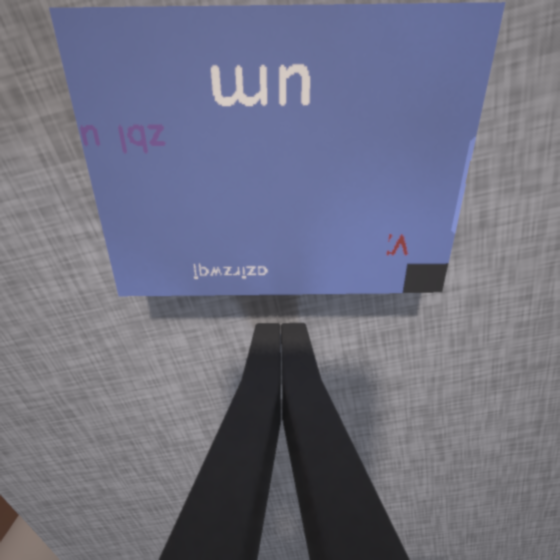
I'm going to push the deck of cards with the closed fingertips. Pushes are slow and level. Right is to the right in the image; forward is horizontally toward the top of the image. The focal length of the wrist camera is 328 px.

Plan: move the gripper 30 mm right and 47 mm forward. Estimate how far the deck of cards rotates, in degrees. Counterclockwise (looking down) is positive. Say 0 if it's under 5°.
32
